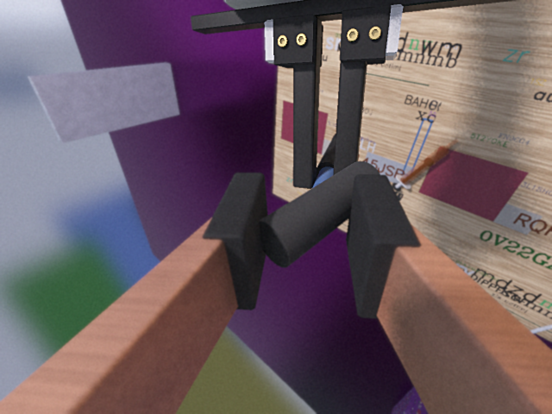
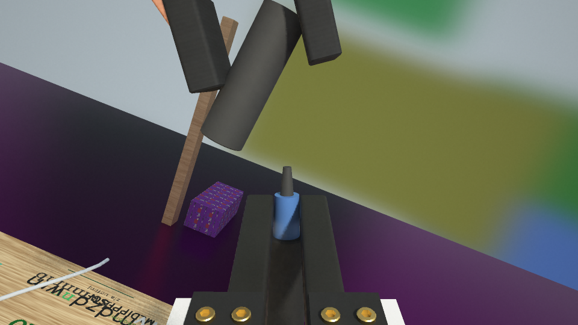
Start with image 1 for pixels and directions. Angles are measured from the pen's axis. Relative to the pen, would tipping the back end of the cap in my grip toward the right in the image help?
Yes
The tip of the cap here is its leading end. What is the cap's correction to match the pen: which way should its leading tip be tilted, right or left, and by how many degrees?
Left, 26 degrees
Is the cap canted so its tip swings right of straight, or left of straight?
Right
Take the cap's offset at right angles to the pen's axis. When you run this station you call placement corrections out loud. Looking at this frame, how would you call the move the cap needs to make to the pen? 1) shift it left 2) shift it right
1
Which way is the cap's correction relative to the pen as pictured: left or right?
Left
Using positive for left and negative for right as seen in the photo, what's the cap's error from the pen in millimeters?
-15.0 mm
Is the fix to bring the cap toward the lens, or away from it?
Away from the lens, 26.8 mm.
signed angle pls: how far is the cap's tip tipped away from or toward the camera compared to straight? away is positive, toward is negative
-8°
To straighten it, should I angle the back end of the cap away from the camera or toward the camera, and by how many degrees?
Toward the camera, 8 degrees
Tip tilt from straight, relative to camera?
8° toward the camera.
